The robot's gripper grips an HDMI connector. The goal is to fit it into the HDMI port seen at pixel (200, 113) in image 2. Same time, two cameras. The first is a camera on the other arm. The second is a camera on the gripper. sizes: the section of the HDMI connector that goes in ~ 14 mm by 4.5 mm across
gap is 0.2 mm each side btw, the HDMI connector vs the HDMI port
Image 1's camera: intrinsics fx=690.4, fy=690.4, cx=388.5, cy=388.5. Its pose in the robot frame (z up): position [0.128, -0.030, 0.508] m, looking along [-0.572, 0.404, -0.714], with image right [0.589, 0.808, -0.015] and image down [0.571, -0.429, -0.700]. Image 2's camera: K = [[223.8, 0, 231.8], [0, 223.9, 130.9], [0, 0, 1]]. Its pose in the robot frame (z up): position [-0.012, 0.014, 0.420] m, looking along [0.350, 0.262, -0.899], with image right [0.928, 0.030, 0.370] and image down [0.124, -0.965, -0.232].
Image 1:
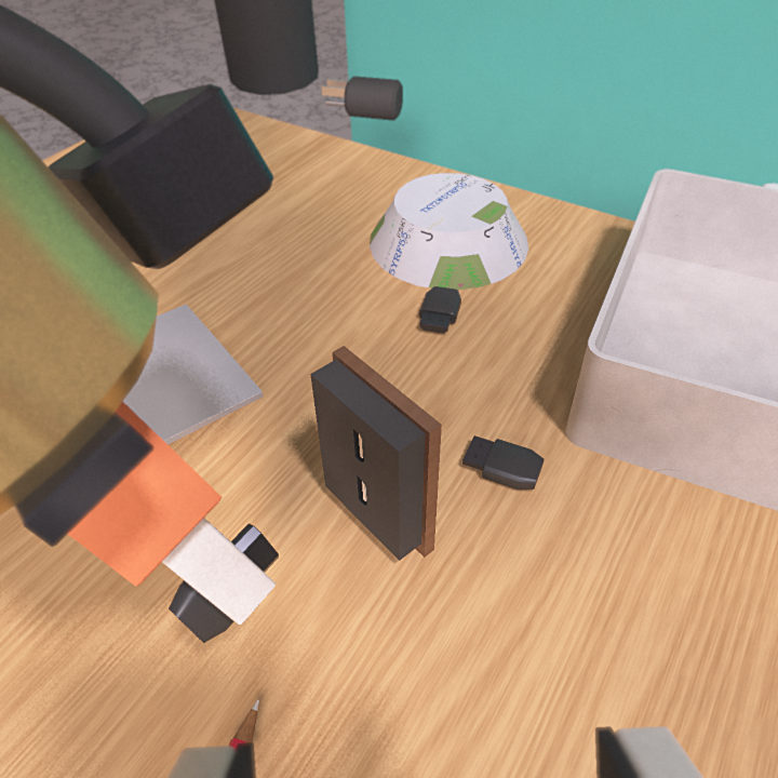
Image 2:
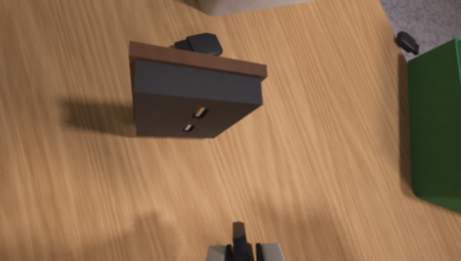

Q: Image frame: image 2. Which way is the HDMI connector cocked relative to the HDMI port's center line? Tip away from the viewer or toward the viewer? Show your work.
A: Tip at [238, 228]
10 mm back along its center line: [242, 257]
If it were straight, that would be at [240, 259]
The difference has a component of 1.9 px away from the viewer
At about 0.96 px/mm, that's 1.9 / 0.96 = 2.0 mm
Its rear end leans asin(2.0 / 10) = 12° that way, so its tip points toward the viewer
Final answer: Toward
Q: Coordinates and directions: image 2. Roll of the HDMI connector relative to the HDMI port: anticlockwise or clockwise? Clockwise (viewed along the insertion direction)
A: Anticlockwise
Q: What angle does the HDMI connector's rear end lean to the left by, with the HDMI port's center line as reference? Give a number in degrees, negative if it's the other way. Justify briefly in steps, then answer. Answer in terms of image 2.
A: Tip at [238, 228]
10 mm back along its center line: [242, 257]
If it were straight, that would be at [240, 259]
The difference has a component of 3.2 px to the right
At about 2.88 px/mm, that's 3.2 / 2.88 = 1.1 mm
Its rear end leans asin(1.1 / 10) = 6° that way, so its tip points to the left
Final answer: -6
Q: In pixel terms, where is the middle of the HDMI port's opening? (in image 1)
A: [358, 447]
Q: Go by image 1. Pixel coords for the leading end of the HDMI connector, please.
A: [266, 540]
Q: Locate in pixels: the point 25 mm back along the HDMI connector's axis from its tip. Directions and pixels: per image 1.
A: [199, 611]
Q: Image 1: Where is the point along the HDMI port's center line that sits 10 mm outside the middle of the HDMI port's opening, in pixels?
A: [334, 463]
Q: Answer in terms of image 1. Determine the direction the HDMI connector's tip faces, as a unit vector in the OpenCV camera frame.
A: [0.63, -0.66, 0.42]
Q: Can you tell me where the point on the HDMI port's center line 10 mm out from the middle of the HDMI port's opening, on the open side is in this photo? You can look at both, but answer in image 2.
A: [200, 138]
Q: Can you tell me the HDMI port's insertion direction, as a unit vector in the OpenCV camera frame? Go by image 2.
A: [-0.05, -0.97, 0.23]
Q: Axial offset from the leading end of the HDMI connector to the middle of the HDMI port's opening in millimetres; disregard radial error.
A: 42.9 mm
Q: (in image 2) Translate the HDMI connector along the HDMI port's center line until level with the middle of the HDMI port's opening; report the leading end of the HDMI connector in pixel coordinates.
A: [232, 112]
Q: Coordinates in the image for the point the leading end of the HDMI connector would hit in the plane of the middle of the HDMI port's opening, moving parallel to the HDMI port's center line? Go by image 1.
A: [382, 460]
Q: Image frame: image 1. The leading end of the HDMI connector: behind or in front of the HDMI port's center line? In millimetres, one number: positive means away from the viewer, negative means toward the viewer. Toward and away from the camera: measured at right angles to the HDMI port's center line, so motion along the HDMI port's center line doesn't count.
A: -10.3
